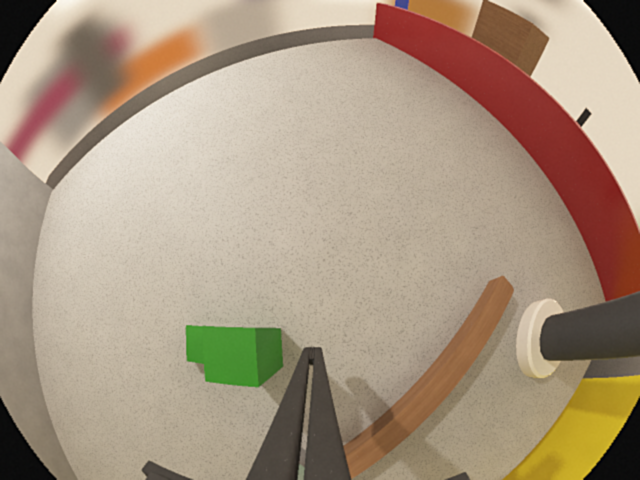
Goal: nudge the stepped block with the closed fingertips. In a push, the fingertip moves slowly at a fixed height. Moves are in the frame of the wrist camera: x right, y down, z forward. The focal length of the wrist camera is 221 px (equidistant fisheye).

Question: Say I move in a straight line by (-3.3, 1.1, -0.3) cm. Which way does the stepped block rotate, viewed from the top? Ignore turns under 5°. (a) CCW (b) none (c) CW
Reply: c

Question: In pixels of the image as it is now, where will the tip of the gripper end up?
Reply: (264, 362)

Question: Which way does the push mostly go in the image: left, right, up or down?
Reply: left

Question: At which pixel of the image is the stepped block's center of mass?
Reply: (239, 349)

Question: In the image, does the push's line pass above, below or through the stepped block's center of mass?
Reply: Below it

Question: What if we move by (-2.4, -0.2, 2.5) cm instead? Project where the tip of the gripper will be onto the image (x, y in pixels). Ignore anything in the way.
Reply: (283, 332)

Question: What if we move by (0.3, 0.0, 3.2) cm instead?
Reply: (317, 331)

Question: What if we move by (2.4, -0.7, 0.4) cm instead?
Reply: (348, 337)
